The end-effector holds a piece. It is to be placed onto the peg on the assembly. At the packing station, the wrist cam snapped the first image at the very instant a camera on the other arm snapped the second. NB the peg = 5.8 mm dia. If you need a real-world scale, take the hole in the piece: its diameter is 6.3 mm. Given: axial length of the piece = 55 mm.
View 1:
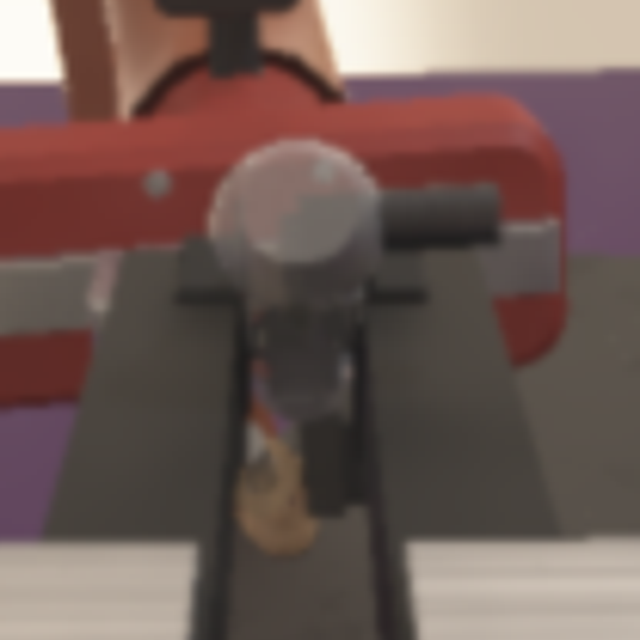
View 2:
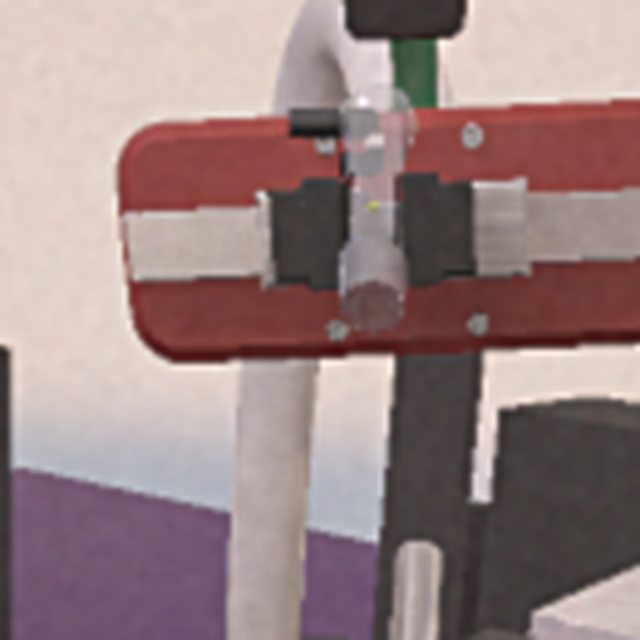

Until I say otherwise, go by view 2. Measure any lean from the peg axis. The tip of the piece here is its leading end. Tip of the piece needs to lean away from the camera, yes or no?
No
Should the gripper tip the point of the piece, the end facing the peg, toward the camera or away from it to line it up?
Toward the camera
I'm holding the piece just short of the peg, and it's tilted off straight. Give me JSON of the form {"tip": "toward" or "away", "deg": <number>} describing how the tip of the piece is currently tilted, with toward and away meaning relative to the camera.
{"tip": "away", "deg": 2.2}
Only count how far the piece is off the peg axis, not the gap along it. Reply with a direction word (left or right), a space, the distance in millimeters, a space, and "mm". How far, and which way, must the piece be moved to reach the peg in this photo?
right 10 mm
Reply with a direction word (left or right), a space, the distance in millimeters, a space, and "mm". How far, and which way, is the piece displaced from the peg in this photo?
left 10 mm
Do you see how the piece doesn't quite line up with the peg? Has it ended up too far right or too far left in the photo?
It's ended up too far left.
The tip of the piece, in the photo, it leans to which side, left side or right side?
right
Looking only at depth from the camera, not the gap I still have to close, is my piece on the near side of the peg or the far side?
It's on the far side.
